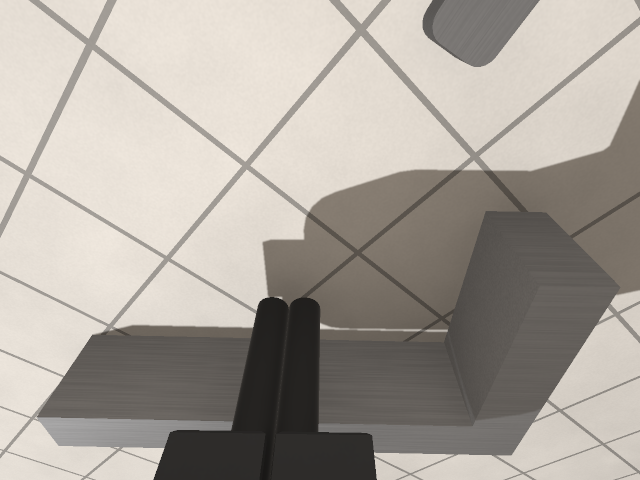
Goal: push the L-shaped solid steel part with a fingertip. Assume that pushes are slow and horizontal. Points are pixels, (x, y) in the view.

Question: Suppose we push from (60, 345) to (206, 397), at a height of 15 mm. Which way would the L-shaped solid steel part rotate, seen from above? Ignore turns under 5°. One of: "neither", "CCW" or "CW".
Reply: CCW
